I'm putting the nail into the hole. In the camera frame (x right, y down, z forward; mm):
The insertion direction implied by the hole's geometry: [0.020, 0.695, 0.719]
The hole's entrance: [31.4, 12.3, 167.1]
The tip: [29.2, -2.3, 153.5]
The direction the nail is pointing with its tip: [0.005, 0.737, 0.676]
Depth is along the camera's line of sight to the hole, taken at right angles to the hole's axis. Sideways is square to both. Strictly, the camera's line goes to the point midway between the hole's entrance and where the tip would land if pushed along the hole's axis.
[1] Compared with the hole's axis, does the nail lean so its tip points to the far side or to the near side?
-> near side
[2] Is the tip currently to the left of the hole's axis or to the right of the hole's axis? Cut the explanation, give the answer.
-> left
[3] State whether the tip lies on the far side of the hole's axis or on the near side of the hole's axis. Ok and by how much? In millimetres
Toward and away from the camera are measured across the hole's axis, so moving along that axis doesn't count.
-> far side, 0.5 mm
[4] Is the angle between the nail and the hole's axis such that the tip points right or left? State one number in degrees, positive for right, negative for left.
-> 0.0
